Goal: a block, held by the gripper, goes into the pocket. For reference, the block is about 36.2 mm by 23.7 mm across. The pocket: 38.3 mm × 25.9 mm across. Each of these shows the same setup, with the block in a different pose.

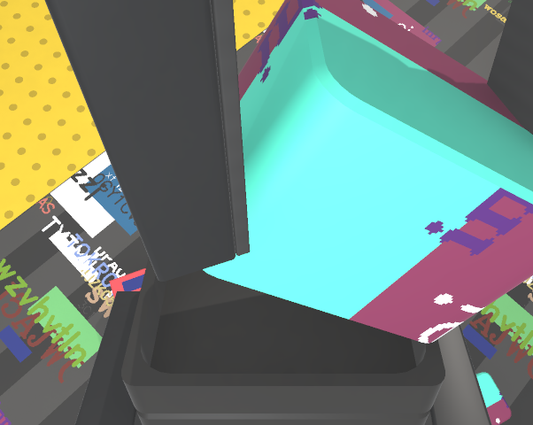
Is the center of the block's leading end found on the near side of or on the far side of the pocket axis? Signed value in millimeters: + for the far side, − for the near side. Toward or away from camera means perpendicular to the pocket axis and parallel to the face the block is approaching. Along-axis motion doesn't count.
0.6

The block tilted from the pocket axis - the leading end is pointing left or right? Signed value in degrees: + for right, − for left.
-32

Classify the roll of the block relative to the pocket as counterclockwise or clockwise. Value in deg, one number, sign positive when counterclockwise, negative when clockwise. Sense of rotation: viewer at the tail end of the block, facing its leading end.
3
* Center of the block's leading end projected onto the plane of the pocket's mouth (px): (313, 290)

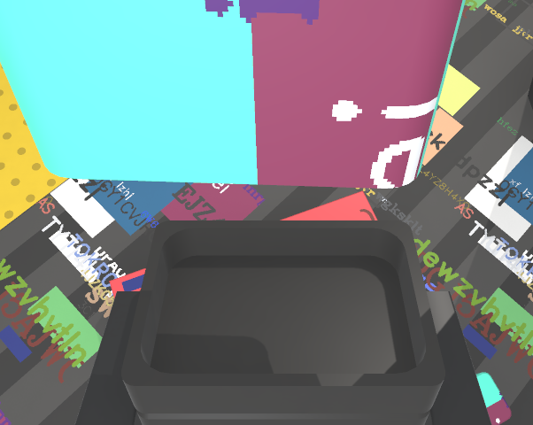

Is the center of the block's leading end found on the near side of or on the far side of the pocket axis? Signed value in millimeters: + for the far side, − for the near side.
1.6

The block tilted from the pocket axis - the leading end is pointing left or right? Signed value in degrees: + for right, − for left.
0

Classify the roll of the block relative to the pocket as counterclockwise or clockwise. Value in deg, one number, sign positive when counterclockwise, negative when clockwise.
-2
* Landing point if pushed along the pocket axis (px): (251, 284)

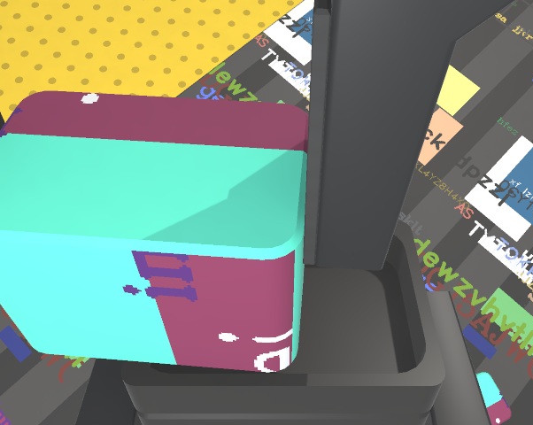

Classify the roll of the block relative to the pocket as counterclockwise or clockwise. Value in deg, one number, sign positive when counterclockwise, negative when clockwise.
-5
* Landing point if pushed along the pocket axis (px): (177, 292)

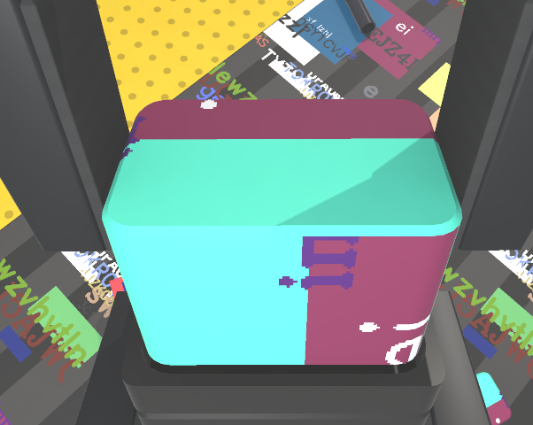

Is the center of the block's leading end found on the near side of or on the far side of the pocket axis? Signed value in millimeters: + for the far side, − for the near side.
-0.6

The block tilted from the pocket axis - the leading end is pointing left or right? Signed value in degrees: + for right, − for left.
0

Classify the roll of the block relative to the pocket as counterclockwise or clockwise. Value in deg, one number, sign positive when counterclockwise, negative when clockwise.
0
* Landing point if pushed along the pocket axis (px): (283, 295)

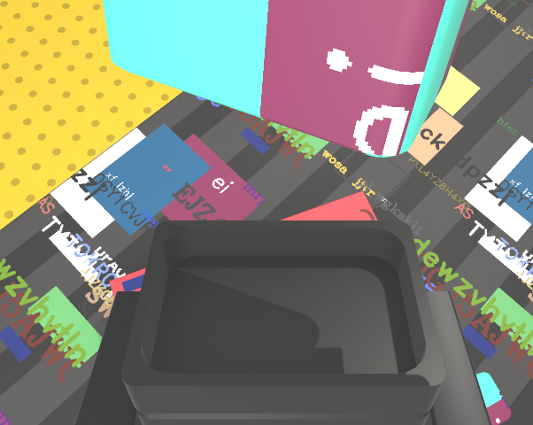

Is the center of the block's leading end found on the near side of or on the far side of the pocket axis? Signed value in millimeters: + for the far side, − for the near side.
11.0

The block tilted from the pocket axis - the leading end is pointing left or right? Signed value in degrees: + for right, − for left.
-5

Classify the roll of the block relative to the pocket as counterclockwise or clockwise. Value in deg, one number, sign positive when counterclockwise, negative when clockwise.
-25
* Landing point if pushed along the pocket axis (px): (283, 236)

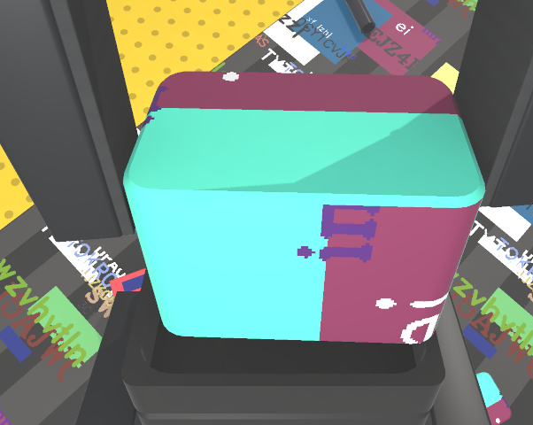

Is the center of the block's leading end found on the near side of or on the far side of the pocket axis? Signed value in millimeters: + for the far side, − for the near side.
1.6

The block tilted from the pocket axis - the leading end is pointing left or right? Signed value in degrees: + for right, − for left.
0

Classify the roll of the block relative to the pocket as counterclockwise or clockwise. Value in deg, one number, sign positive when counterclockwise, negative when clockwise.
-2
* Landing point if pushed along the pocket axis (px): (298, 283)

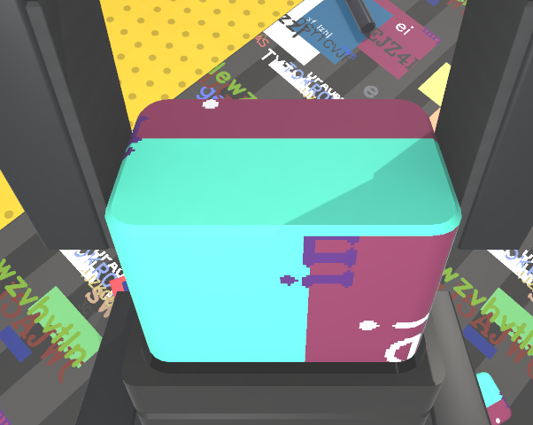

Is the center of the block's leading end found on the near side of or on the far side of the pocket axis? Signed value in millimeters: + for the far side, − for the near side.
0.0

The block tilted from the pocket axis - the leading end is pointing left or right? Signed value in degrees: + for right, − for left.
0

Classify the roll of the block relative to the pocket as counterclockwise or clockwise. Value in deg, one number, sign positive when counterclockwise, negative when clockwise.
0
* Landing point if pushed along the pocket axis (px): (283, 291)

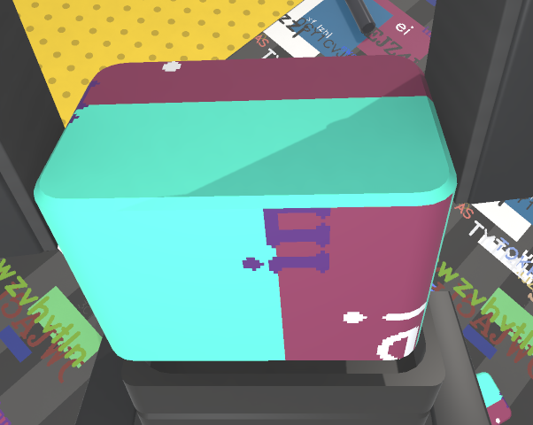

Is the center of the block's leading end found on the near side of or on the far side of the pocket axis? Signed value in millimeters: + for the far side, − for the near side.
-4.2

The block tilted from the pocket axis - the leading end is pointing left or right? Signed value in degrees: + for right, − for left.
3

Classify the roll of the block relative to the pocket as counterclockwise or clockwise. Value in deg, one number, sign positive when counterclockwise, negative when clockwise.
-1
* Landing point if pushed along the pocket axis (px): (267, 316)
